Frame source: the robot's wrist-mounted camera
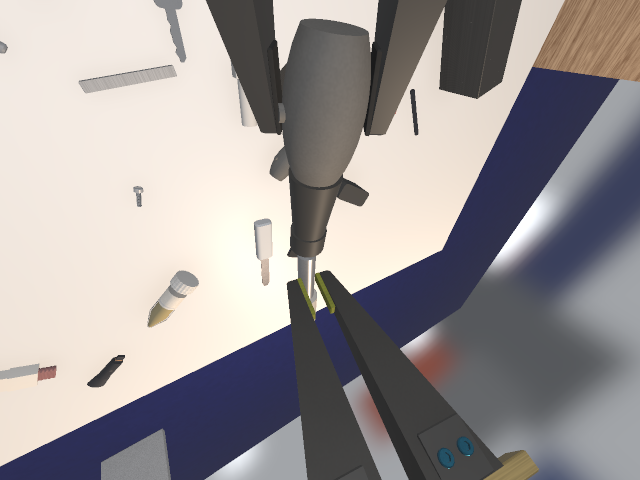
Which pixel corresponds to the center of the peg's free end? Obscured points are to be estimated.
(306, 251)

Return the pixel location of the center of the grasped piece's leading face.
(306, 244)

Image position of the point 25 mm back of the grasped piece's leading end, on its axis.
(312, 202)

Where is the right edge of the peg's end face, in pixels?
(313, 251)

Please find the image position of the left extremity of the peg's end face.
(299, 251)

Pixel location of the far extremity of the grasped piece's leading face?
(307, 232)

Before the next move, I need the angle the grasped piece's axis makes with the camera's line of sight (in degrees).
41

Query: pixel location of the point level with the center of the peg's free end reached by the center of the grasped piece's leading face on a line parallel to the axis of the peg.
(306, 258)

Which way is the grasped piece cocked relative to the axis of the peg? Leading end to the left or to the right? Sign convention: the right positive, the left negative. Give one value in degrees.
-4

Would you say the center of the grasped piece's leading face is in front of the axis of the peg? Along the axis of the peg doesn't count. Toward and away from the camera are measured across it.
Yes

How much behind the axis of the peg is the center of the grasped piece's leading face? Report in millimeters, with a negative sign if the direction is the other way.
-4.4

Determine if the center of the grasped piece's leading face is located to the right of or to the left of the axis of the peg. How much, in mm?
0.0 mm

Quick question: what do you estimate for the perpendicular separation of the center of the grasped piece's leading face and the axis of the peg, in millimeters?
4.4
